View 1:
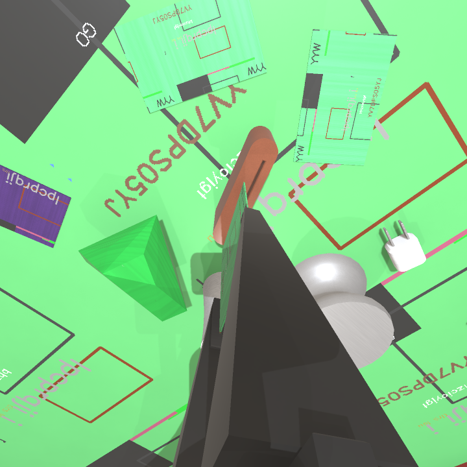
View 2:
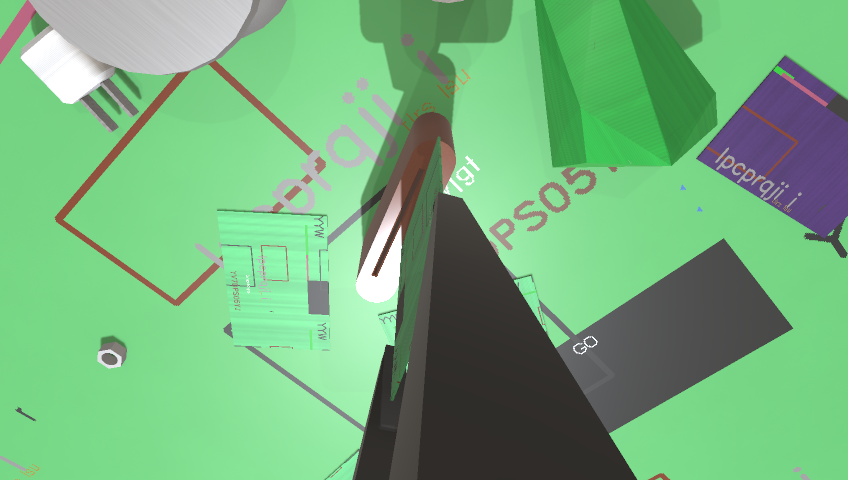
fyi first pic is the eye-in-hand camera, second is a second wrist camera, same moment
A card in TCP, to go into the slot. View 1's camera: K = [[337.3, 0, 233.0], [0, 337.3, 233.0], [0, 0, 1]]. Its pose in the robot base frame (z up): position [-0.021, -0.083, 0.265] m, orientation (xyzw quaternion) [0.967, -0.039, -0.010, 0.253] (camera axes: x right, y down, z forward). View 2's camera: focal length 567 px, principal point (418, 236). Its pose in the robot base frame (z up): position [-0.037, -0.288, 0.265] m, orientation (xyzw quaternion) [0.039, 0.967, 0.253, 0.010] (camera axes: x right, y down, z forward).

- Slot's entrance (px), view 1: (247, 197)
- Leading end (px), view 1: (232, 217)
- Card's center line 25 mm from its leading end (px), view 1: (233, 233)
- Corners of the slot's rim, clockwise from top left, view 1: (262, 161), (264, 162), (233, 229), (230, 228)
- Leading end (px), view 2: (419, 195)
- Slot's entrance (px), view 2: (397, 225)
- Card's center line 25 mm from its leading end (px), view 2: (418, 226)
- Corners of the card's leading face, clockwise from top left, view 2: (436, 139), (439, 139), (404, 246), (402, 245)
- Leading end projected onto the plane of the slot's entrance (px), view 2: (419, 194)
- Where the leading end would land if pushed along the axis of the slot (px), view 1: (232, 216)
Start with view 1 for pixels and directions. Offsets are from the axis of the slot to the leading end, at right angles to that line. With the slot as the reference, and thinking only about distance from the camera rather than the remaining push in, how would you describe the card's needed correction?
Closer to the camera
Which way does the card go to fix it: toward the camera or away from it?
Toward the camera, 14 mm.
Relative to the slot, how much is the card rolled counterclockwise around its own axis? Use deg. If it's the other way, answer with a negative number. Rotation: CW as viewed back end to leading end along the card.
7
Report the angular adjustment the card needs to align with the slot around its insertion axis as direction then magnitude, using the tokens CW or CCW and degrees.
CW 7
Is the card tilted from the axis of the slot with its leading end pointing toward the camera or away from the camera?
Away
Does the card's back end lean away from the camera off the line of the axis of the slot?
No
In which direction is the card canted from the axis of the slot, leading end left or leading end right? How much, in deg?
1° left
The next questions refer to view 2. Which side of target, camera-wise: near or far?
Near.
